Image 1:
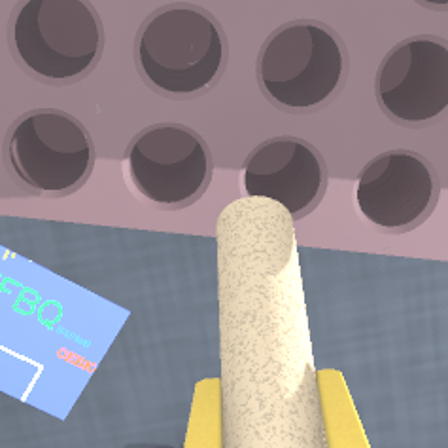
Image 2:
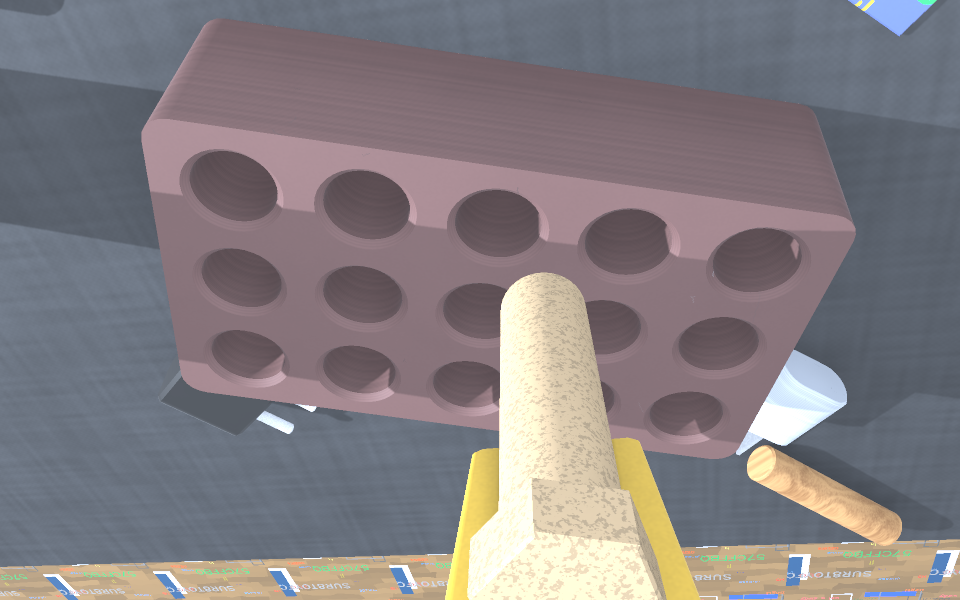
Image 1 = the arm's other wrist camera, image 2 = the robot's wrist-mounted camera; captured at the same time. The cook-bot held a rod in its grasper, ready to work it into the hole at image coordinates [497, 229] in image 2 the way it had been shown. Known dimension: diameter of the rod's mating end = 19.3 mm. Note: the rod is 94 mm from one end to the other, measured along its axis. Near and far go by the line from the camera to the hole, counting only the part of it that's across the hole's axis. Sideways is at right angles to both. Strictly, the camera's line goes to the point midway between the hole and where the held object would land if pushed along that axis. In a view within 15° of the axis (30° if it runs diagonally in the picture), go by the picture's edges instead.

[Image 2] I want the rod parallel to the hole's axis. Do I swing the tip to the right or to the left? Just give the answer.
right
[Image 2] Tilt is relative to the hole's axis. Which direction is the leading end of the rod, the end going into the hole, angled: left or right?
left
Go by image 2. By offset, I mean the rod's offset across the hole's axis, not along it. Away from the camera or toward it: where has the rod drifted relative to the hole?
Toward it
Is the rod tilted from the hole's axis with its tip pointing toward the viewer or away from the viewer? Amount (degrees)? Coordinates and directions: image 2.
away, 20°
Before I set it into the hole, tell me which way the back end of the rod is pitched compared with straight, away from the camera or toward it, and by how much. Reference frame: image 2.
Toward the camera by 20°
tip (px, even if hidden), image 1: [254, 223]
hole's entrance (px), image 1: [283, 180]
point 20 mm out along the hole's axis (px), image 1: [294, 201]
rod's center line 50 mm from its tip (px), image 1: [267, 376]
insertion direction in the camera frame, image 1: [-0.05, -0.36, 0.93]
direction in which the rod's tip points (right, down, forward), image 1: [-0.01, -0.65, 0.76]
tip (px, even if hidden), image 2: [542, 309]
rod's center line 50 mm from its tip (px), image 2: [553, 429]
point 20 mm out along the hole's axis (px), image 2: [493, 283]
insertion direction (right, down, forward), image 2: [0.07, -0.70, 0.71]
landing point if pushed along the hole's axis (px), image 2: [545, 224]
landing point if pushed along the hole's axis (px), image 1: [242, 189]
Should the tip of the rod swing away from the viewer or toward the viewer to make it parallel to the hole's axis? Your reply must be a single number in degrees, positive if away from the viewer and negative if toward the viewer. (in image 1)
17
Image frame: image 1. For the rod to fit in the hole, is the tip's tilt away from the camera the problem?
No
